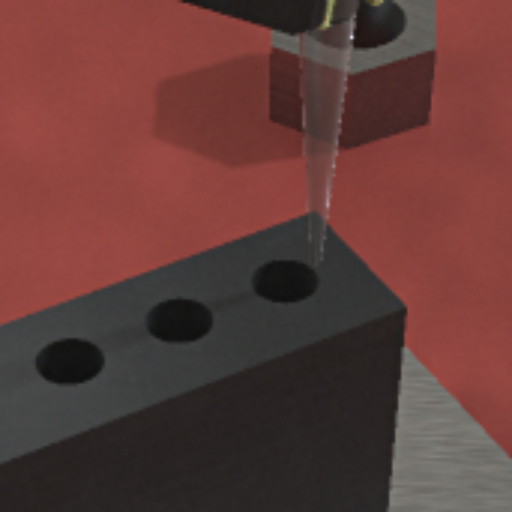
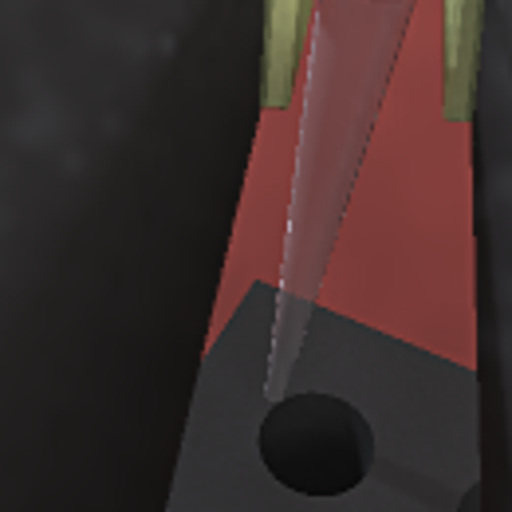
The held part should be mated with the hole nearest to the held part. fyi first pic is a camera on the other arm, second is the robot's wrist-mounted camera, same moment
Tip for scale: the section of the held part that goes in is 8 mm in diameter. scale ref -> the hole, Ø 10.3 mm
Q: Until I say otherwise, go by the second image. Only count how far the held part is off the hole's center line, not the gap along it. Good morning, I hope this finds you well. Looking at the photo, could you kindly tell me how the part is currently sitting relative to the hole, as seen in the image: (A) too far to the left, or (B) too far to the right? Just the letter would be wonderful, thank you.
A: A
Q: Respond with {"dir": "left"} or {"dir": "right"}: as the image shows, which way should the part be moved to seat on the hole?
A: {"dir": "right"}
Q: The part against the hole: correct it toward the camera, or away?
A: toward the camera
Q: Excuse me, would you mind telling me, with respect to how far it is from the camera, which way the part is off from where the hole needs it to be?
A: Too far from the camera
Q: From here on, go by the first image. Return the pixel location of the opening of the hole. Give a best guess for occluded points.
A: [284, 281]
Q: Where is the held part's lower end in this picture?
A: [315, 262]
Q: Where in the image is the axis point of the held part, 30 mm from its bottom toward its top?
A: [323, 88]
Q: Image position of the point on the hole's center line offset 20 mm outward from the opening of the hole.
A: [288, 170]
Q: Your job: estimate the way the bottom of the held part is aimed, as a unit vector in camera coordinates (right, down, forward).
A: [0.03, 0.62, 0.79]
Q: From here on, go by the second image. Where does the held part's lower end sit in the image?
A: [274, 395]
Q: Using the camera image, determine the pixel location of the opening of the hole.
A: [317, 442]
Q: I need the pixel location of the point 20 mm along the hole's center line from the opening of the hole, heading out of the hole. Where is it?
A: [363, 254]
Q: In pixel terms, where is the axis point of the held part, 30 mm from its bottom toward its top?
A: [341, 104]
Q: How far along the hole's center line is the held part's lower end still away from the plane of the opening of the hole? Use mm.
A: 2.1 mm
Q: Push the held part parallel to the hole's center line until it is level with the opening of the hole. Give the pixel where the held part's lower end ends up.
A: [270, 413]
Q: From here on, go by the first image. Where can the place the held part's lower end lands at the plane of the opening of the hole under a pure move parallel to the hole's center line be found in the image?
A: [315, 273]
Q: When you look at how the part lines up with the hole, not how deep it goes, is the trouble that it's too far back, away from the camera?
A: Yes
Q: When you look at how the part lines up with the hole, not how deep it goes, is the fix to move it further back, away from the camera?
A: No
